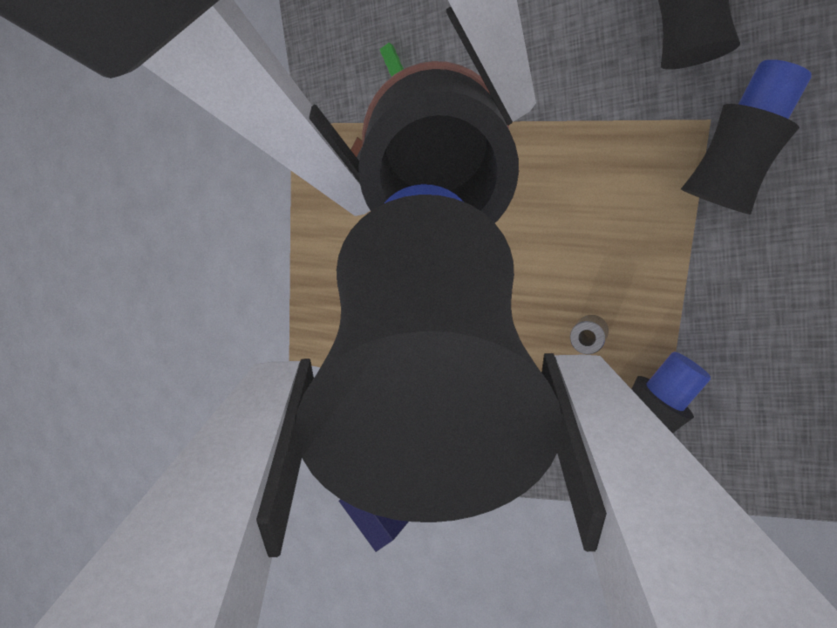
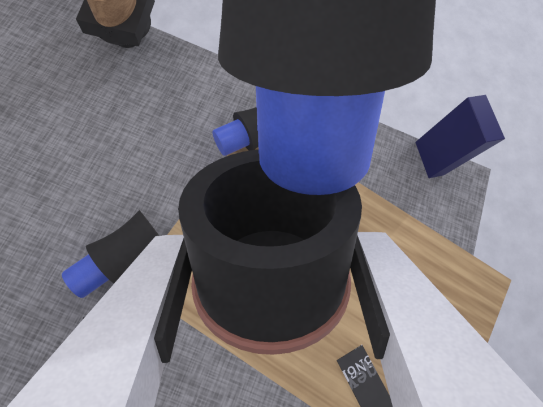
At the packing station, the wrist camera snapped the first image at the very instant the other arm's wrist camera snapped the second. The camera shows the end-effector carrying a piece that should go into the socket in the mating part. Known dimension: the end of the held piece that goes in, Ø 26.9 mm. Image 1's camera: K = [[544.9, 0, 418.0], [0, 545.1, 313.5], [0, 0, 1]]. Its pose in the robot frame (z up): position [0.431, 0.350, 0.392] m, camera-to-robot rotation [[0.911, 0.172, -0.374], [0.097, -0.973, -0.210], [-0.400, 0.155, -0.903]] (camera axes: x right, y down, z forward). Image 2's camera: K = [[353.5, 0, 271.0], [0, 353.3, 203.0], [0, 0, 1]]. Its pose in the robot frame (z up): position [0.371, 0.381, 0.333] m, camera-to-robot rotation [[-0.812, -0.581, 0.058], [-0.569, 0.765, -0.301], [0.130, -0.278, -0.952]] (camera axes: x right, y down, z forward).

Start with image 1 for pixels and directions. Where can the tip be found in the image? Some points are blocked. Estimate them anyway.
(424, 230)
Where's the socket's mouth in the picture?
(438, 175)
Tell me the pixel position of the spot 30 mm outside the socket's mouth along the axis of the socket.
(443, 224)
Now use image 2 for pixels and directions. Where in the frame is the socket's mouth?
(270, 197)
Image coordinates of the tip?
(313, 161)
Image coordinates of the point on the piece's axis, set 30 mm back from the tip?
(323, 32)
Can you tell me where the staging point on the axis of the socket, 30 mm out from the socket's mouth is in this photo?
(268, 66)
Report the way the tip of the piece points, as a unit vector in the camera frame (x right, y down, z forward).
[0.02, 0.75, 0.67]
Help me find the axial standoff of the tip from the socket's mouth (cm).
0.30 cm
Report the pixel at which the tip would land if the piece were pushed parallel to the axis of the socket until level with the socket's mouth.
(312, 171)
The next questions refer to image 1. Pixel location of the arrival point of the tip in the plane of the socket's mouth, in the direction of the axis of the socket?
(423, 225)
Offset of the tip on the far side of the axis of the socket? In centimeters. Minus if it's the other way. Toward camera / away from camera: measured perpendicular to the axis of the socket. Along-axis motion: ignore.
1.40
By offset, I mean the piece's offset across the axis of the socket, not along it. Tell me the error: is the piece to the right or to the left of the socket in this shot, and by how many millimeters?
To the left, 4.7 millimeters
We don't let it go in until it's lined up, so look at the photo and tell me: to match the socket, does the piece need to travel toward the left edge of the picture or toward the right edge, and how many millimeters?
Toward the right edge, 4.7 mm
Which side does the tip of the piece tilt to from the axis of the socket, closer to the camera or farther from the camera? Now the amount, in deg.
Farther, 1 degree
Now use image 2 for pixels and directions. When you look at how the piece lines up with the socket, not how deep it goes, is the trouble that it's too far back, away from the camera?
Yes
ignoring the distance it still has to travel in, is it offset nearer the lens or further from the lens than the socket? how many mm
further from the lens, 10.8 mm
